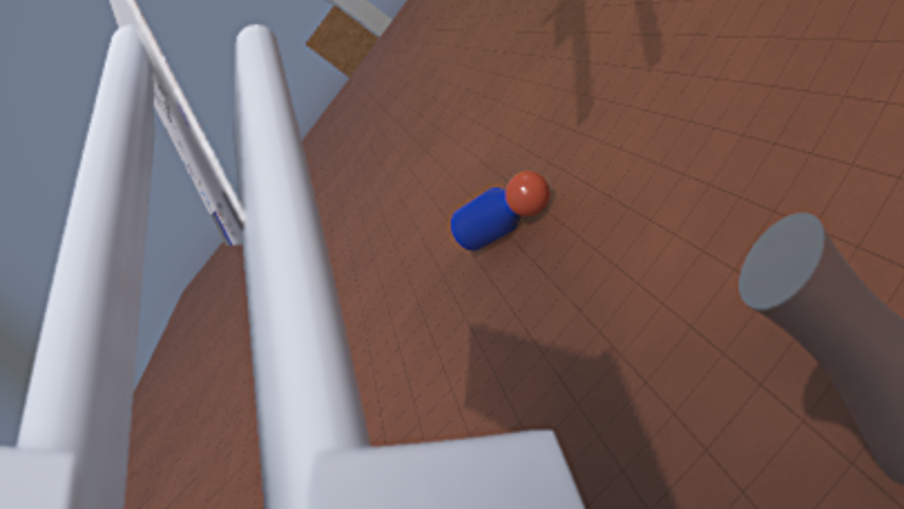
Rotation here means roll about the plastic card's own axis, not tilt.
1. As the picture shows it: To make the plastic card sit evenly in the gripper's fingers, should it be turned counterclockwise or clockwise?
Clockwise
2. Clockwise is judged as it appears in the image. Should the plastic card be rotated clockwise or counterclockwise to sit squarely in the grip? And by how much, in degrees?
27.1° clockwise
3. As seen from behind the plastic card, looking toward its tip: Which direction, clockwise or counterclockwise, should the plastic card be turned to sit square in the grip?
Clockwise
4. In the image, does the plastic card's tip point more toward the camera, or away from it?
Away
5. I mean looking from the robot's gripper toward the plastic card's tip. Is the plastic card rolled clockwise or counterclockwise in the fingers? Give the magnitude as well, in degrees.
27.1° counterclockwise
